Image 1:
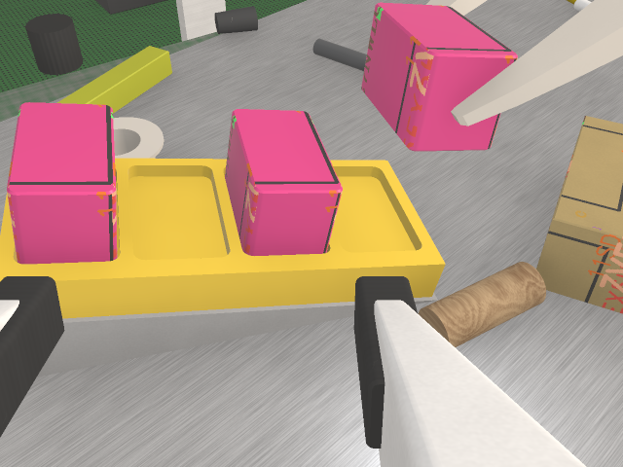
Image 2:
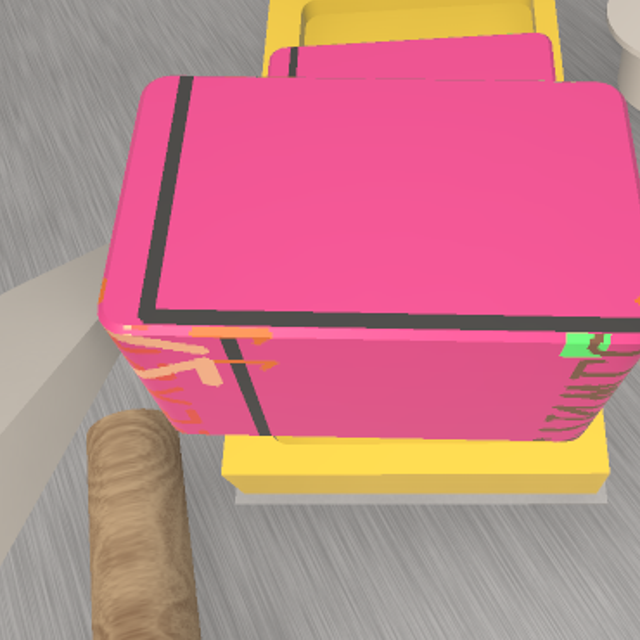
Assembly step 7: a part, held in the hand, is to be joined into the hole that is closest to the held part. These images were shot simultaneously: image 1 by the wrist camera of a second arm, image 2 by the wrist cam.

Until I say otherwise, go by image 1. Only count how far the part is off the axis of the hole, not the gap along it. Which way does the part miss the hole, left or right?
right
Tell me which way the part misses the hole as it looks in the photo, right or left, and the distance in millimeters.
Right, 12 millimeters
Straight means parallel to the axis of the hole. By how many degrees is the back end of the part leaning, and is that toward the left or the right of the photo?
4.5°, toward the left.
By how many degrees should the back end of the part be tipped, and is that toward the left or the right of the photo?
4.5°, toward the right.
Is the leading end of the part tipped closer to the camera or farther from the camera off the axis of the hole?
Closer
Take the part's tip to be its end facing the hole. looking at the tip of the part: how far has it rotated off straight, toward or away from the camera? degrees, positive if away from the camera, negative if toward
-4.5°
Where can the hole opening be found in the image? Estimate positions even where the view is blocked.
(363, 205)
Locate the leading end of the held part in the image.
(421, 117)
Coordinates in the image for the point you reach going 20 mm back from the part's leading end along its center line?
(432, 69)
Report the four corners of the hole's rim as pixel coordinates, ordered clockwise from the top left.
(308, 166), (380, 166), (425, 250), (343, 252)
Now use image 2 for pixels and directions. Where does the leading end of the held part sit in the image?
(378, 325)
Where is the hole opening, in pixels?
(418, 355)
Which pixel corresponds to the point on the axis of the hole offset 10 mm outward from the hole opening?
(415, 337)
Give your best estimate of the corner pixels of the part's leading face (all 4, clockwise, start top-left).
(201, 227), (559, 233), (582, 438), (172, 429)
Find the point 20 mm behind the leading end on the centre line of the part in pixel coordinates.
(379, 262)
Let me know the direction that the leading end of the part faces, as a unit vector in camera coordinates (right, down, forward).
[0.00, 0.51, 0.86]
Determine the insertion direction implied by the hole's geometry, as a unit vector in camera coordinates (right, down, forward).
[0.11, 0.48, 0.87]
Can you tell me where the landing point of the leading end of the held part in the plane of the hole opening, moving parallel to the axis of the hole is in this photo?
(402, 414)
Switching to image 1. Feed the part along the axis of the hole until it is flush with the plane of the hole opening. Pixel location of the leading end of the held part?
(391, 210)
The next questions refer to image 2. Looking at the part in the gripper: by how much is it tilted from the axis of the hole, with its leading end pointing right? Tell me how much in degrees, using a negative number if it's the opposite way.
-6.3
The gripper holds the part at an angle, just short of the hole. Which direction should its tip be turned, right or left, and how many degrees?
Right, 6.3 degrees
